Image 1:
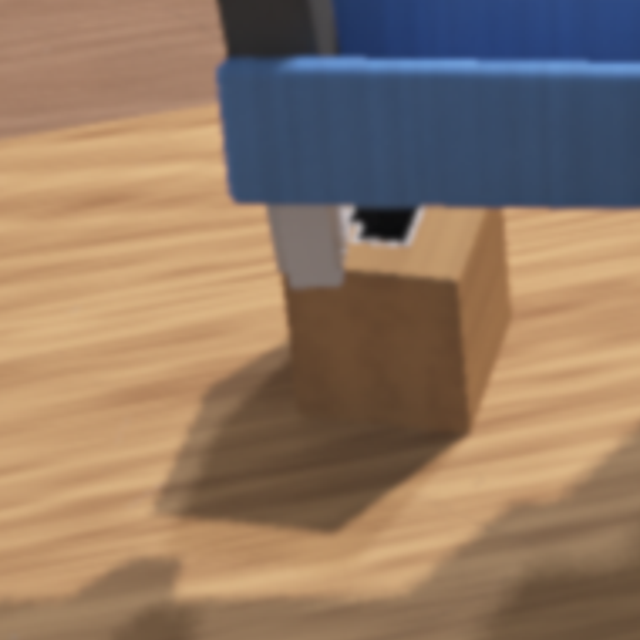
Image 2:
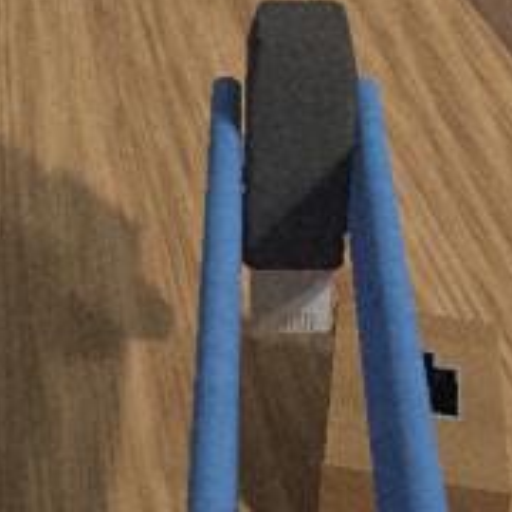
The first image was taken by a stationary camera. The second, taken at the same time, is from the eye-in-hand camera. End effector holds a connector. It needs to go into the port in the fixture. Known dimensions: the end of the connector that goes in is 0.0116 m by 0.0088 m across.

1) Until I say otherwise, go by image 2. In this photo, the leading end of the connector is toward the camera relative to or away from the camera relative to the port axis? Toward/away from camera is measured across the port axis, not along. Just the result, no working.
Away
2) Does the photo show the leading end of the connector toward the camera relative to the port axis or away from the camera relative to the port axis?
Away
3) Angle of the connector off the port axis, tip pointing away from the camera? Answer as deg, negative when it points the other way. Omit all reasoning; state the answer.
-3
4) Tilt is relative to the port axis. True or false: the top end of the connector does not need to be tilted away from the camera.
True
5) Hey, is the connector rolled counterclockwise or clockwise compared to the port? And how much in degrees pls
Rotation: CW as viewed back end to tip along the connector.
Counterclockwise, 9 deg
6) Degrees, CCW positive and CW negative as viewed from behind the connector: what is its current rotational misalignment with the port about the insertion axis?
9°
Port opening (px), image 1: (391, 215)
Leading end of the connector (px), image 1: (321, 261)
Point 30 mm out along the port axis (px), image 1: (374, 37)
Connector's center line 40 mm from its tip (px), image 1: (276, 10)
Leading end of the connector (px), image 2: (287, 312)
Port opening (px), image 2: (416, 387)
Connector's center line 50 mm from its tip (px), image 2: (302, 35)
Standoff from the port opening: 0.0069 m
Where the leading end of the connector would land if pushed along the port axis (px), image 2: (286, 342)
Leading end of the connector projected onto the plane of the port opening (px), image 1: (326, 301)
